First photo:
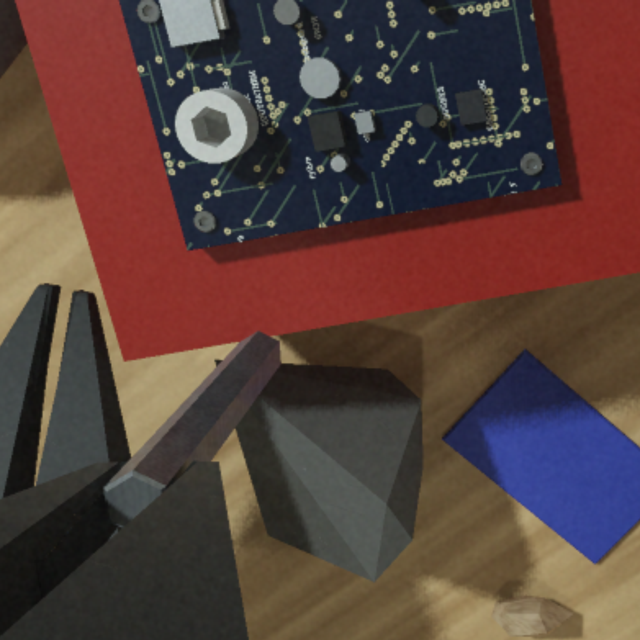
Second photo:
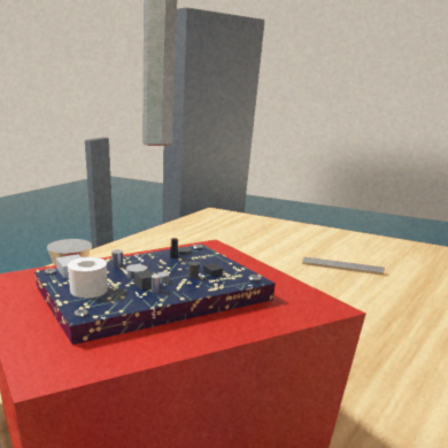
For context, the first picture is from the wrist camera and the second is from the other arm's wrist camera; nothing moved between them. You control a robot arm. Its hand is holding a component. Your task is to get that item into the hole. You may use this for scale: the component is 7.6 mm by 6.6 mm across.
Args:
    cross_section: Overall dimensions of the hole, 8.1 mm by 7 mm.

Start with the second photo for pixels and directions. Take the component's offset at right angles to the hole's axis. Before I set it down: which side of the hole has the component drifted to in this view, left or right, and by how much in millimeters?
Right, 22.1 millimeters

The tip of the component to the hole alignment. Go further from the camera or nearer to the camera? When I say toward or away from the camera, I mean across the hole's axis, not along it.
Further

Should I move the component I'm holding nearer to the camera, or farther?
I should move it farther.

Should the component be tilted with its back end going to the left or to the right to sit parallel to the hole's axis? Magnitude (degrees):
1° left

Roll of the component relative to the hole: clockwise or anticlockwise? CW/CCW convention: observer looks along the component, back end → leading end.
Clockwise

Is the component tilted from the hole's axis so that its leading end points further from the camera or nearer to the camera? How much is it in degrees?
3° nearer

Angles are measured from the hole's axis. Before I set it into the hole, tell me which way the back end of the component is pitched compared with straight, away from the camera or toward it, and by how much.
Away from the camera by 3°
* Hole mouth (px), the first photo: (211, 127)
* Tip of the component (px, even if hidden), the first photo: (260, 352)
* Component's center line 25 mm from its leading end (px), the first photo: (228, 392)
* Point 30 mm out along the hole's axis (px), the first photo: (164, 143)
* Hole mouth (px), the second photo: (87, 263)
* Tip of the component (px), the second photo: (157, 145)
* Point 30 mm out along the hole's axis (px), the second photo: (80, 175)
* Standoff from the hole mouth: 41.5 mm
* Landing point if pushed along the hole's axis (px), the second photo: (155, 295)
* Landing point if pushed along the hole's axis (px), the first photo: (305, 294)
